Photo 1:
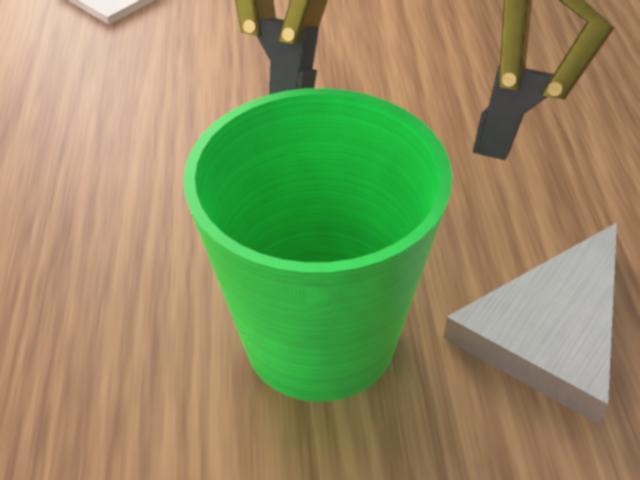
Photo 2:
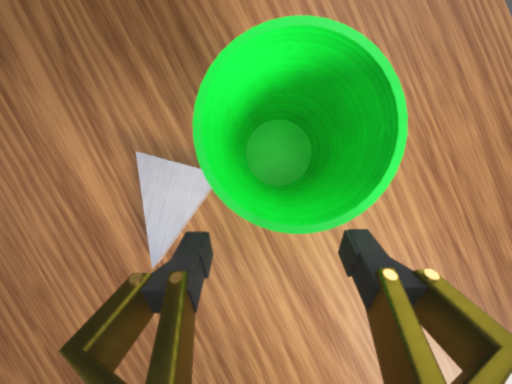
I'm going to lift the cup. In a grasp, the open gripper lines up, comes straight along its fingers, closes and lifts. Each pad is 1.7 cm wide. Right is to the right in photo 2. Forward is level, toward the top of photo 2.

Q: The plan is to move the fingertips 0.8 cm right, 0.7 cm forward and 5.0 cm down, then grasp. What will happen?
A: The fingers miss it, and close on air.

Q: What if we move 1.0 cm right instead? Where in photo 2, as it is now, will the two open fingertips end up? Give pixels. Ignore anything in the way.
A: (232, 243) and (361, 241)

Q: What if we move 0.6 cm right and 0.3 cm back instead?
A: (222, 249) and (351, 248)

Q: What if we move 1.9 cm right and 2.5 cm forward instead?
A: (249, 193) and (381, 191)
